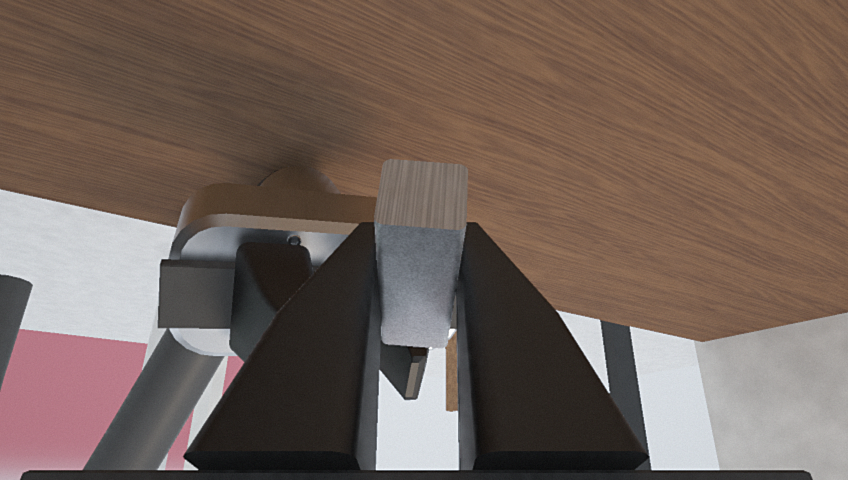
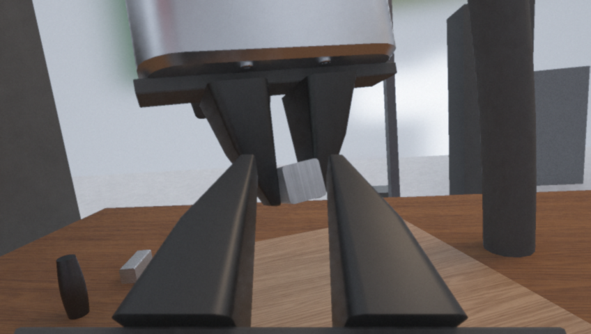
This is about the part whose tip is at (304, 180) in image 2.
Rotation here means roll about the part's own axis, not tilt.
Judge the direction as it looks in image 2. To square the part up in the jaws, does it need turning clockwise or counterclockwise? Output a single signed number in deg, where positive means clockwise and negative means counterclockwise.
+4
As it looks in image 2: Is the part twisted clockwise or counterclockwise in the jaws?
counterclockwise
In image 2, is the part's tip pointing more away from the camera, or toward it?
toward
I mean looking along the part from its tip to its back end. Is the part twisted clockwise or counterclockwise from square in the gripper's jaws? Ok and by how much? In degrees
counterclockwise, 4 degrees
